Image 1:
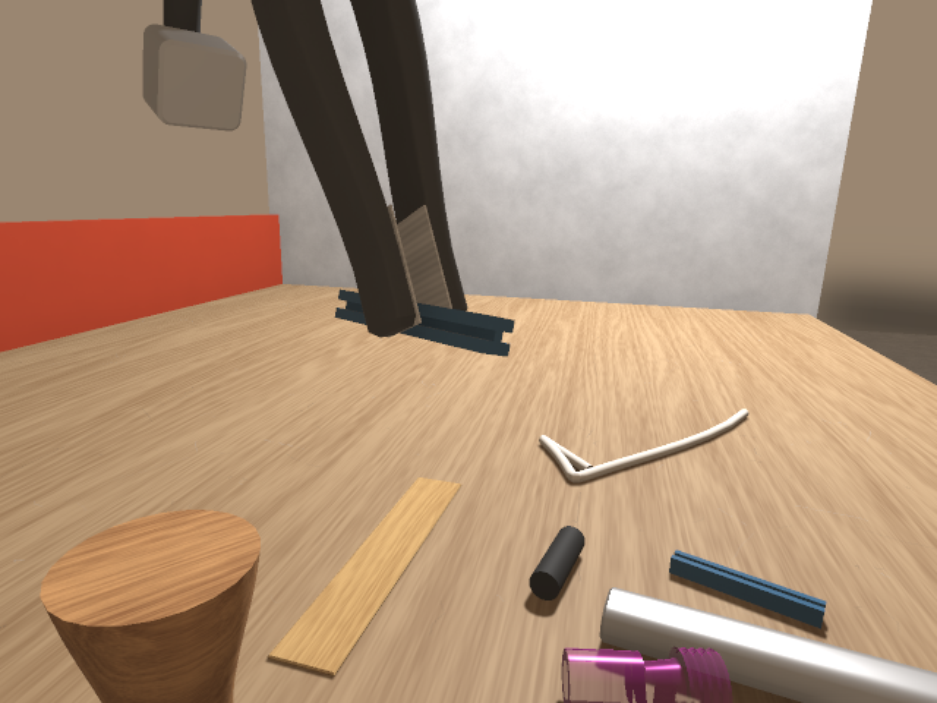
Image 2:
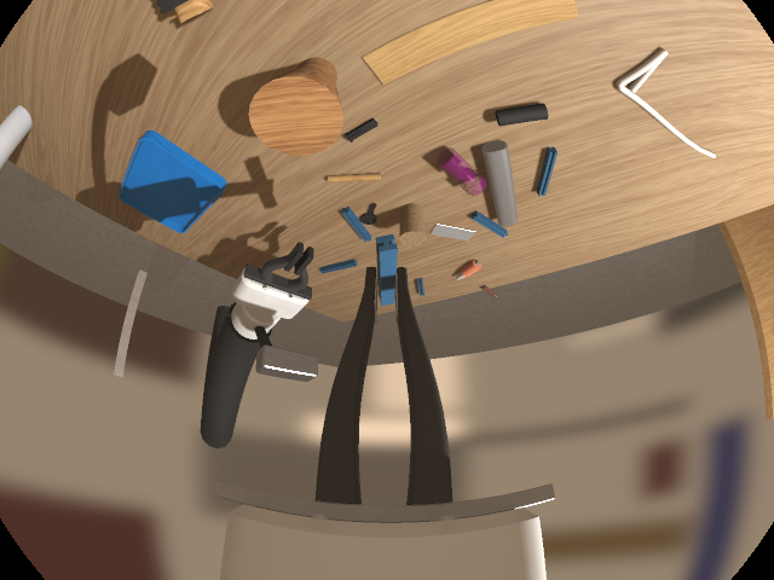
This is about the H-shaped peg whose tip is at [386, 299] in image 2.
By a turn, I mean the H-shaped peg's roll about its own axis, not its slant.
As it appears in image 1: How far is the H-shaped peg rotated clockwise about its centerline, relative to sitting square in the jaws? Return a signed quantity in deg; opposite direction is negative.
+14
